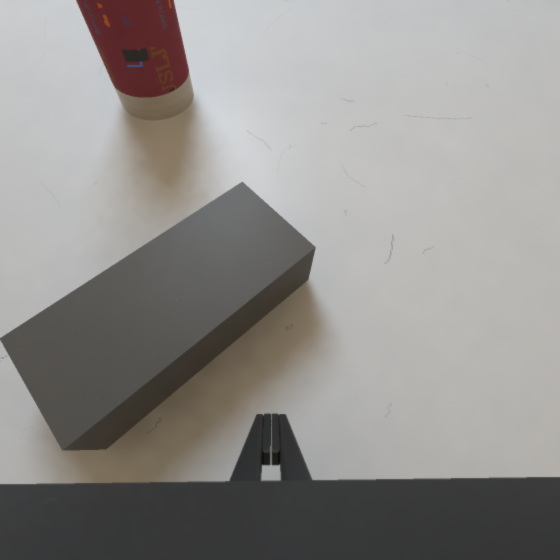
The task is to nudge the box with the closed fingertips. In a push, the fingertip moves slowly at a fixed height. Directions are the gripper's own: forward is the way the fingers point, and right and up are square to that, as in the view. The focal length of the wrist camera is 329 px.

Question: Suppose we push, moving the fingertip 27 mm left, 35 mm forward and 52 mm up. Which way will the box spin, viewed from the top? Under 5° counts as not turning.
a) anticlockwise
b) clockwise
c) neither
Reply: a
